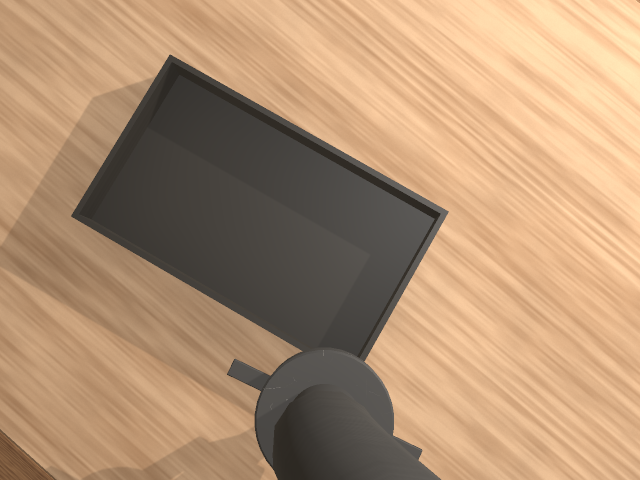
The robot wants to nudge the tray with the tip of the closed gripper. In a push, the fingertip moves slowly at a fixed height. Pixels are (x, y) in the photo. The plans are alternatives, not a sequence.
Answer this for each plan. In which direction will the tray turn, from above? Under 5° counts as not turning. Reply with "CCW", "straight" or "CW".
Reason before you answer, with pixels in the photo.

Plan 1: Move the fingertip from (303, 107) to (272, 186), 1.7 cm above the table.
Center of mass: (262, 218)
The line of the push goes through the center of mass.
That leaves almost no lever to turn it.
Answer: straight

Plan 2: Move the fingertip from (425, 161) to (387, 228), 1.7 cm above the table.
Center of mass: (262, 218)
Looking along the push, its line passes 7.9 cm left of the center of mass.
Pushing on the left turns it clockwise.
Answer: CW

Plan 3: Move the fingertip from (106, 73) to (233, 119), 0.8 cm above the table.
Center of mass: (262, 218)
Looking along the push, its line passes 5.8 cm left of the center of mass.
Pushing on the left turns it clockwise.
Answer: CW
